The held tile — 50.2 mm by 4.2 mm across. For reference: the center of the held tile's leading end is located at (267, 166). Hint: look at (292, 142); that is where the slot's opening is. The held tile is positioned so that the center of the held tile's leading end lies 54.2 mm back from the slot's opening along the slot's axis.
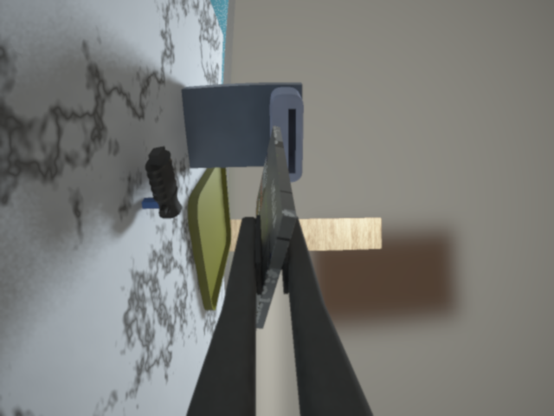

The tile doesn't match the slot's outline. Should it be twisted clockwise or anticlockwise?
anticlockwise

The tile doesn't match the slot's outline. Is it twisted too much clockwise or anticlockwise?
clockwise

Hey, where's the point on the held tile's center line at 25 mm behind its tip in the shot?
(268, 183)

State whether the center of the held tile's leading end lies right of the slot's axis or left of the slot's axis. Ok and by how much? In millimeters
17.2 mm left

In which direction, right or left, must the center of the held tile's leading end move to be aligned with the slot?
right

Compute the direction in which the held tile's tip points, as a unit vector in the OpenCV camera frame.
[-0.04, -0.49, 0.87]

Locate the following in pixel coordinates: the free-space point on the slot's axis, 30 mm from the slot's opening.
(294, 155)

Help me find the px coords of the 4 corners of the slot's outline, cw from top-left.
(288, 109), (296, 109), (295, 173), (288, 173)

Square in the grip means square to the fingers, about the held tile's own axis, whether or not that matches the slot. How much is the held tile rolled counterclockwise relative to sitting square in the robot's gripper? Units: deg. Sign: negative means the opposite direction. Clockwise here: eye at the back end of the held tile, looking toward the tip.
-13

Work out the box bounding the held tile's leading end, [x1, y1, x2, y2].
[256, 125, 280, 202]

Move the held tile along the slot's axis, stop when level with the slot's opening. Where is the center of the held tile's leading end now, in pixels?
(269, 139)

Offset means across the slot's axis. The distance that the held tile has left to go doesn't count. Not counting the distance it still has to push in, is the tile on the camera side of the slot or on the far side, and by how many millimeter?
On the camera side, 2.6 mm.

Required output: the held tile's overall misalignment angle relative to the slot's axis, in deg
2
